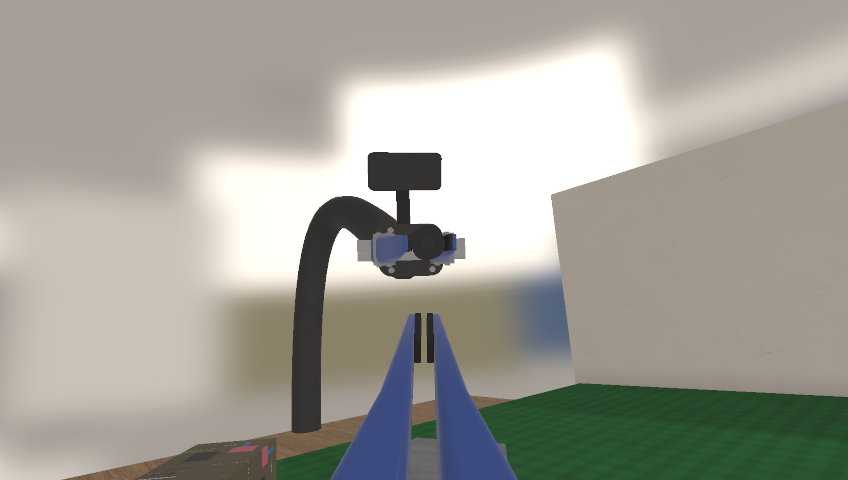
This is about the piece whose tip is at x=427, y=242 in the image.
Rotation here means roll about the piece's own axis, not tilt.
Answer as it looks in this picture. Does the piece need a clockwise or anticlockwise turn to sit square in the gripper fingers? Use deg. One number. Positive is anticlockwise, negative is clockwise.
-18
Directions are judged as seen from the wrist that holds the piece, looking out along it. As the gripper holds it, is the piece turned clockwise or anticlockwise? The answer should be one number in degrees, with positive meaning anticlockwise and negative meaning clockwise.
-18
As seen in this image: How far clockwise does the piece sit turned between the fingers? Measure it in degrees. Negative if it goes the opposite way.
-18
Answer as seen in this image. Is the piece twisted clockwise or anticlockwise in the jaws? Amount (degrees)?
Anticlockwise, 18°
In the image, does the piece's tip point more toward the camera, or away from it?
Toward
